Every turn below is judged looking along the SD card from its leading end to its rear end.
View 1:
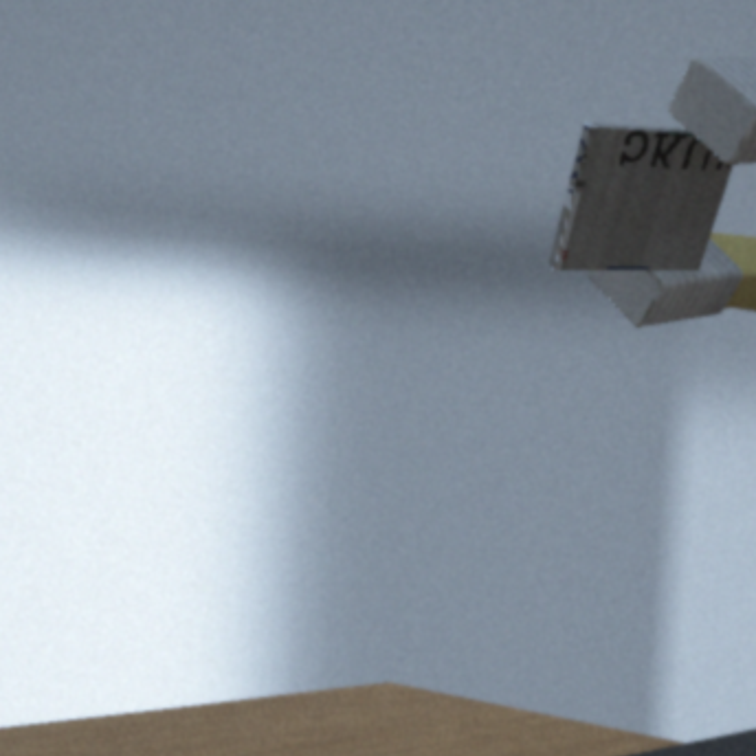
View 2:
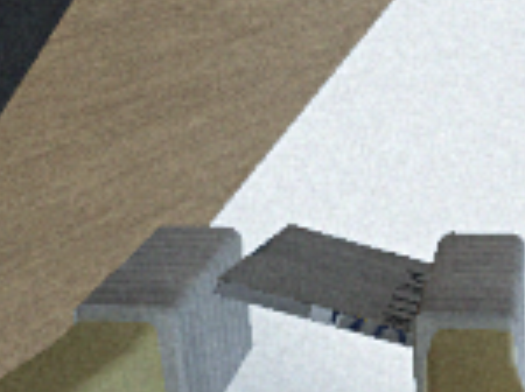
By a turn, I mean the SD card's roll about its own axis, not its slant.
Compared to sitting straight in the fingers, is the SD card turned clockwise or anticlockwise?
Anticlockwise
